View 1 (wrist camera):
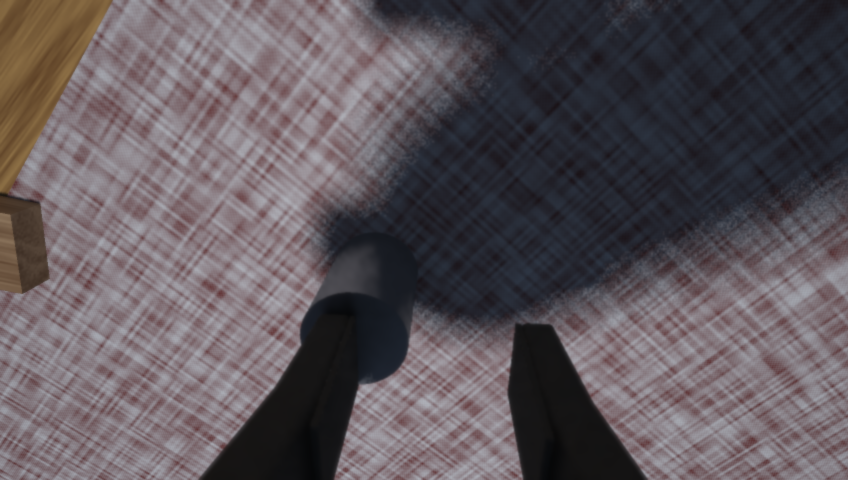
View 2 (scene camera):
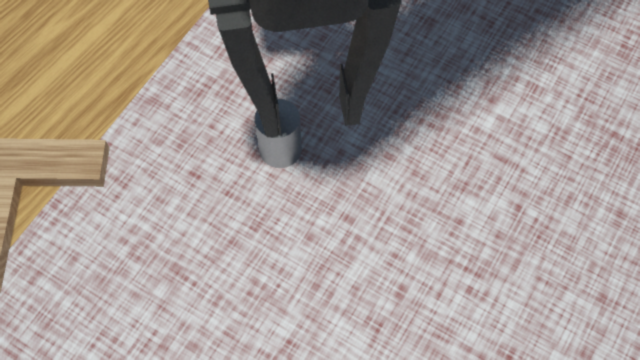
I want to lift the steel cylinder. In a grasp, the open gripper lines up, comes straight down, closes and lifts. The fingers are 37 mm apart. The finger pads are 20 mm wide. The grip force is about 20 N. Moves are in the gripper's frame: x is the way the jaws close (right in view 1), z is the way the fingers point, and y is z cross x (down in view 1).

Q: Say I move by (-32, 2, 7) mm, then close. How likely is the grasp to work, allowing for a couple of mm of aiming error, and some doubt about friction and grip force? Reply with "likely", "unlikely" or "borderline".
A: unlikely

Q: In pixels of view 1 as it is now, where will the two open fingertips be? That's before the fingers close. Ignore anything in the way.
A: (240, 334) and (381, 341)

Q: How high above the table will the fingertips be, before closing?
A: 33 mm

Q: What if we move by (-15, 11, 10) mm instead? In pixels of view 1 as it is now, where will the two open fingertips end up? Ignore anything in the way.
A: (311, 361) and (446, 367)

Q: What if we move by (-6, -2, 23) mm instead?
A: (350, 296) and (479, 301)

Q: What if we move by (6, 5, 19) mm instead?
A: (392, 327) and (522, 333)

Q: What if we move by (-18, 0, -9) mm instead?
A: (269, 372) and (433, 380)

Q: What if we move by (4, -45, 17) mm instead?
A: (382, 154) and (537, 159)

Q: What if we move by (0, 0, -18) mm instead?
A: (341, 405) and (523, 414)
